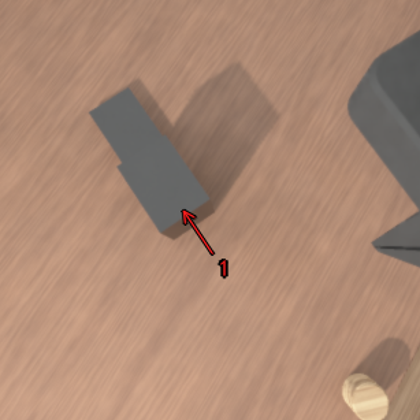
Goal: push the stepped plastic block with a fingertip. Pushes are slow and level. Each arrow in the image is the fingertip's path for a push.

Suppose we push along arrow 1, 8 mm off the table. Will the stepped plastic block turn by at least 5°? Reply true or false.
false
